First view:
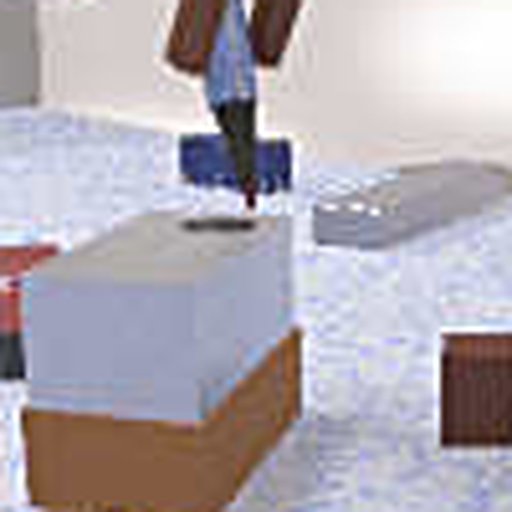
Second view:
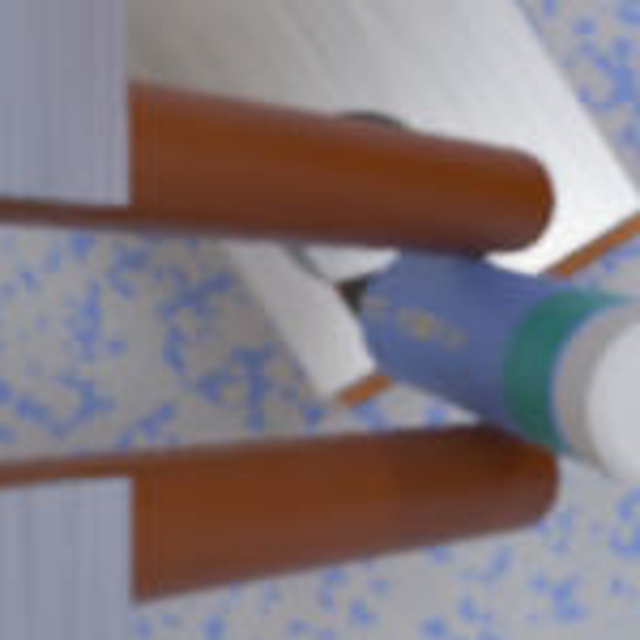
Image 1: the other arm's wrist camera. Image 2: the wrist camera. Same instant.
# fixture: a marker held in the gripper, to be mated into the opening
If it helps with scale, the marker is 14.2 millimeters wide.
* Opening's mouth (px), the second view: (359, 200)
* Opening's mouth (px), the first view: (218, 225)
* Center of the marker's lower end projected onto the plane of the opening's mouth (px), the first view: (252, 221)
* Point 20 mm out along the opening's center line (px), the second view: (341, 187)
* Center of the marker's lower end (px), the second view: (339, 286)
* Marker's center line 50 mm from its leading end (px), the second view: (508, 345)
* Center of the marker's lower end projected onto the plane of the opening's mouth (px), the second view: (341, 287)
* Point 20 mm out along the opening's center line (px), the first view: (216, 148)
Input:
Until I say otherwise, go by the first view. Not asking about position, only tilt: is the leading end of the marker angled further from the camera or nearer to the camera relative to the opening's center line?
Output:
Nearer
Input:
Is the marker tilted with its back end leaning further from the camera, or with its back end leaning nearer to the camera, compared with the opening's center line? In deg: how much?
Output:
Further, 23 deg
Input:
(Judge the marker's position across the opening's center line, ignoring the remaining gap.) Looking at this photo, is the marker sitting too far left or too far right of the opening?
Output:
It's sitting too far right.
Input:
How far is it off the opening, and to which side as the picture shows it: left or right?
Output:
8.8 mm to the right
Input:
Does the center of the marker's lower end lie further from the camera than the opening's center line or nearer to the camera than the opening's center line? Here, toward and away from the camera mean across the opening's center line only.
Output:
Further
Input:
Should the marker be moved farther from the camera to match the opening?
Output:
No
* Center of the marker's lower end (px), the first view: (251, 212)
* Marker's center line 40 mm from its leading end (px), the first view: (227, 67)
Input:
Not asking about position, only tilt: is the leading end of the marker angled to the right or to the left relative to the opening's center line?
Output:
Right
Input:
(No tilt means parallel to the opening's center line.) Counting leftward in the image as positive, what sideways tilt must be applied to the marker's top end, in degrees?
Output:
-8°
